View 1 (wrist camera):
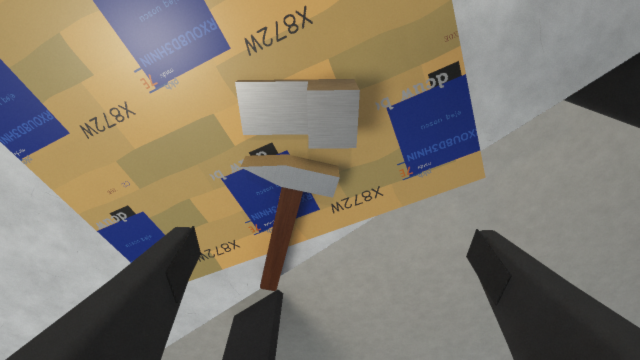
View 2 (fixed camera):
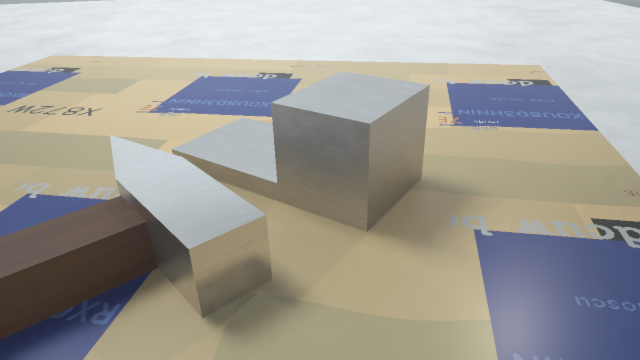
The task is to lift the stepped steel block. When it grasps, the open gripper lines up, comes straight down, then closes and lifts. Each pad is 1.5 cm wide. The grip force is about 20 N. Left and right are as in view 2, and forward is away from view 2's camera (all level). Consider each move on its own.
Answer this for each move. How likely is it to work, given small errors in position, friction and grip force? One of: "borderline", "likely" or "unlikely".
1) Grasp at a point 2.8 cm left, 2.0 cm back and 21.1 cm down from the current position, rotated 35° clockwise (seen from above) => unlikely
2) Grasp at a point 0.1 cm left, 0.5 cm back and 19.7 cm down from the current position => likely
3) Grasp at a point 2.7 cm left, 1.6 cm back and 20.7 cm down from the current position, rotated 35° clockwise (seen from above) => unlikely
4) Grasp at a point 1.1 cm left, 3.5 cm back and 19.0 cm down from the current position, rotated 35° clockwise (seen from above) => unlikely
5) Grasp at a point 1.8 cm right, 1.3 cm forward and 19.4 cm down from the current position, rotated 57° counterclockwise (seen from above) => unlikely
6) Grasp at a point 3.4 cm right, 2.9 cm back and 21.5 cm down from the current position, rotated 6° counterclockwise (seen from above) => unlikely
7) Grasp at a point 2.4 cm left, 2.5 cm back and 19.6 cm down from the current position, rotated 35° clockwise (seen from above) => unlikely
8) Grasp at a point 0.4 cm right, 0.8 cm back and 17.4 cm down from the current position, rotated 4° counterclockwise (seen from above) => unlikely
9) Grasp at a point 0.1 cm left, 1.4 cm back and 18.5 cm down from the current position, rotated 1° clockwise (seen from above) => borderline
